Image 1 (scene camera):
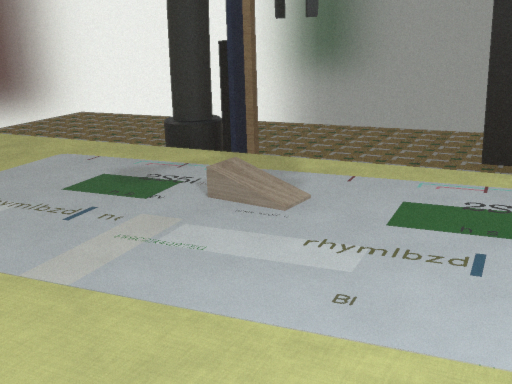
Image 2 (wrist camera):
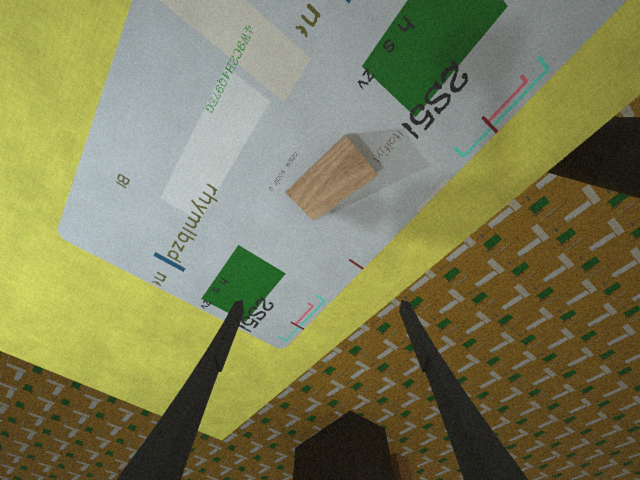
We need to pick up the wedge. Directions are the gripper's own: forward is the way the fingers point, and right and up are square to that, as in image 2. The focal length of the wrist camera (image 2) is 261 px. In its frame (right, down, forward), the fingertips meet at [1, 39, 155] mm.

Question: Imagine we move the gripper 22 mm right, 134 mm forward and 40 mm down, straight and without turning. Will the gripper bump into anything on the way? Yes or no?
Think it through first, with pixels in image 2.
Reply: Path of the gripper's tip: [321, 305] to [341, 252]
Height above the table: 163 mm to 28 mm
Nothing is in the way.
Answer: No

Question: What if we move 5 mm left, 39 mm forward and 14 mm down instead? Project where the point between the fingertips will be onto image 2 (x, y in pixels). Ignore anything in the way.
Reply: [315, 285]

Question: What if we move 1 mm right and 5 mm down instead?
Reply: [324, 312]

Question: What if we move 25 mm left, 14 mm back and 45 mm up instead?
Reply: [269, 252]

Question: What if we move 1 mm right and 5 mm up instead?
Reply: [324, 298]

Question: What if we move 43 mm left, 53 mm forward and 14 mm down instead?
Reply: [268, 275]

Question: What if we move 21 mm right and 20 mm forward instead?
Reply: [353, 285]

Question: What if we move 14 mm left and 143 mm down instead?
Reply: [305, 438]

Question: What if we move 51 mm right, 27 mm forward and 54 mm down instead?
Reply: [386, 336]
